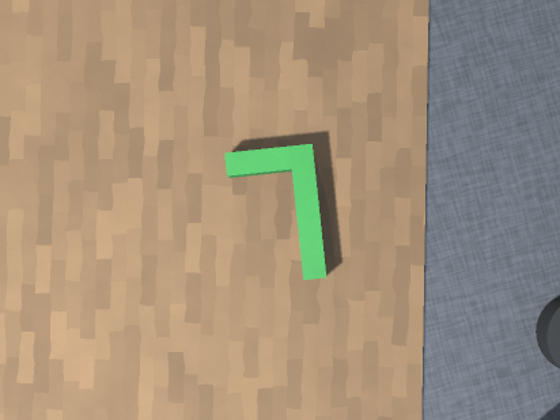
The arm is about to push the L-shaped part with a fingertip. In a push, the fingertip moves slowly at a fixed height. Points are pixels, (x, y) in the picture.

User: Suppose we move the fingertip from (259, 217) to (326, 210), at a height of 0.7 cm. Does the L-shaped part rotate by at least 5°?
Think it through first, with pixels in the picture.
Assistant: In the picture, it goes mostly right.
The center of mass is at (292, 195).
The push's line passes below the center of mass.
Pushing right, below the center of mass, turns it counterclockwise.
Answer: Yes
